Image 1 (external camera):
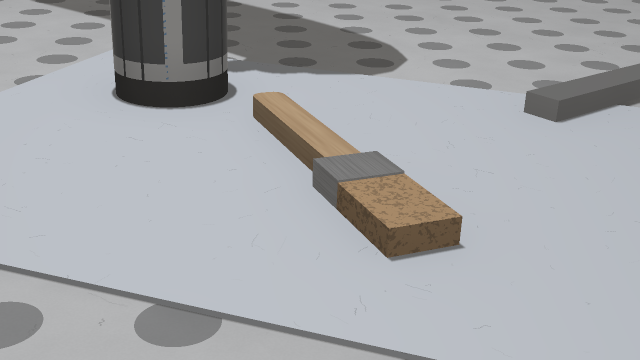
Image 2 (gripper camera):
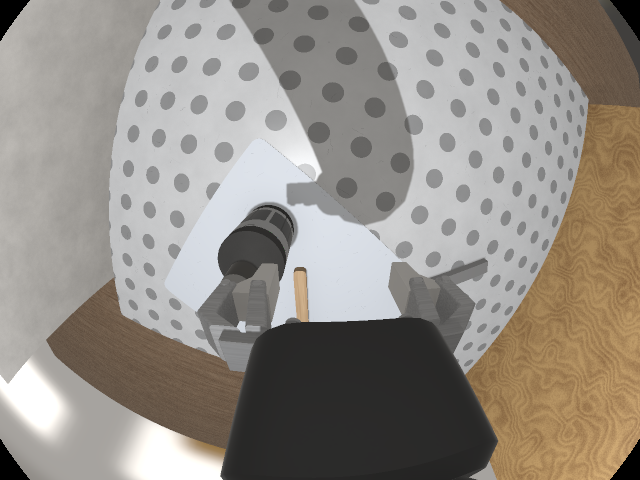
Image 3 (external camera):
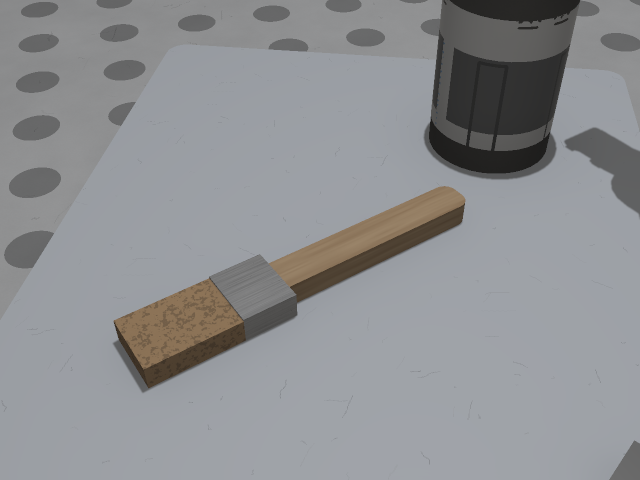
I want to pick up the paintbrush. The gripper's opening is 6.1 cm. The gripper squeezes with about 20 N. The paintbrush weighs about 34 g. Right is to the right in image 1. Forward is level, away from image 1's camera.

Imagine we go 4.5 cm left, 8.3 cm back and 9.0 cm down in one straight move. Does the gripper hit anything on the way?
Yes.
